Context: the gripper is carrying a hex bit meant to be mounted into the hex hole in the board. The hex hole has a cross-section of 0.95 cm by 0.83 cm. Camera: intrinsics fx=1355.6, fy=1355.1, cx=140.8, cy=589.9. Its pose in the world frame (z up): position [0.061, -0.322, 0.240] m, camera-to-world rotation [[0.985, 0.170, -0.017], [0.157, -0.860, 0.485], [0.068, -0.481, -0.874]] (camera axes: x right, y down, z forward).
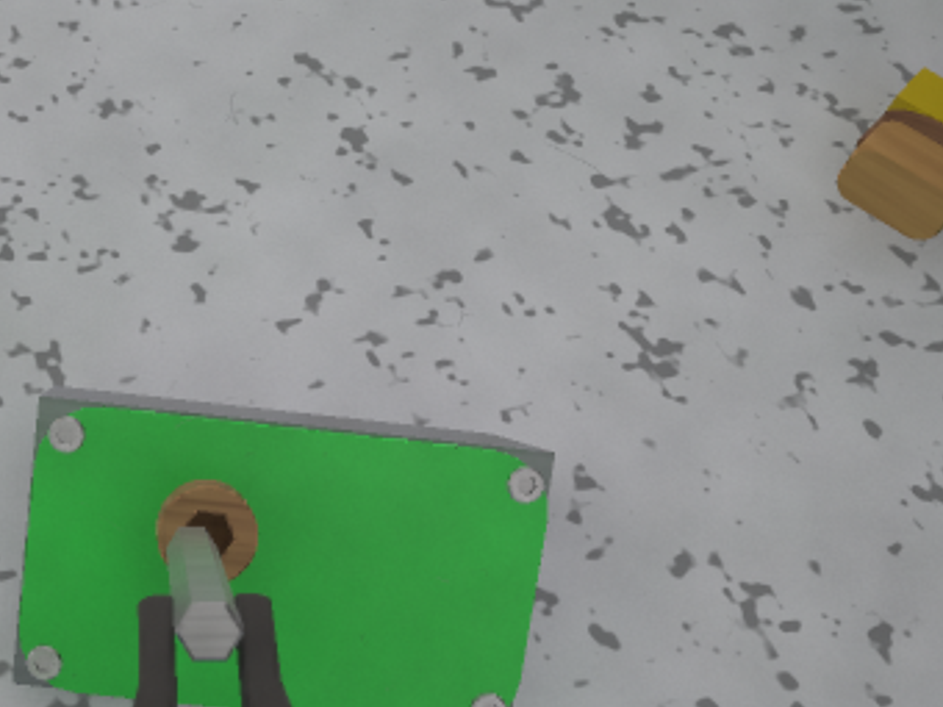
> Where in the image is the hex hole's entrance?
[208, 536]

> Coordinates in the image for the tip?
[191, 547]

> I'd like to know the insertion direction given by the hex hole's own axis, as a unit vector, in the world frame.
[-0.05, 0.64, -0.77]

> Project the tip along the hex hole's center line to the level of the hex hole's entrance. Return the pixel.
[190, 544]

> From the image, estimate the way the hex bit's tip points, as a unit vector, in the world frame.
[-0.05, 0.64, -0.77]

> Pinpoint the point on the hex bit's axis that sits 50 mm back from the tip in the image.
[203, 604]

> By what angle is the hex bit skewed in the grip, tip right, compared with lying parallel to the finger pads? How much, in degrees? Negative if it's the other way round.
0

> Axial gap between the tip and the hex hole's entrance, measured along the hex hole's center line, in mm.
Can't tell exactly when looking along the axis: probably 0 to 7 mm. A side view would settle it.

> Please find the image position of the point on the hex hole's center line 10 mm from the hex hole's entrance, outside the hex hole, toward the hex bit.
[210, 545]

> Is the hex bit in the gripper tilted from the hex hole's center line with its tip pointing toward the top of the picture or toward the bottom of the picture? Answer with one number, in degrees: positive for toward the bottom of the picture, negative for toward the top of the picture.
0

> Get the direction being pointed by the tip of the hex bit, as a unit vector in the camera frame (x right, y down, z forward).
[0.00, -0.19, 0.98]

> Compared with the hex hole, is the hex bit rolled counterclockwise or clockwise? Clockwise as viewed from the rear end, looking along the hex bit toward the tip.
counterclockwise

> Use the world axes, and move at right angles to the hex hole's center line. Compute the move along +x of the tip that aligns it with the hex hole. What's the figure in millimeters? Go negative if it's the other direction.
3

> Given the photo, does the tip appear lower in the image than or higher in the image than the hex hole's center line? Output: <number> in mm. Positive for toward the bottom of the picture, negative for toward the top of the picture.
1

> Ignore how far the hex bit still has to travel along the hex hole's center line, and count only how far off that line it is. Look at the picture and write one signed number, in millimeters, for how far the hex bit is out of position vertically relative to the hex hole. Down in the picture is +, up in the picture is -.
+1 mm
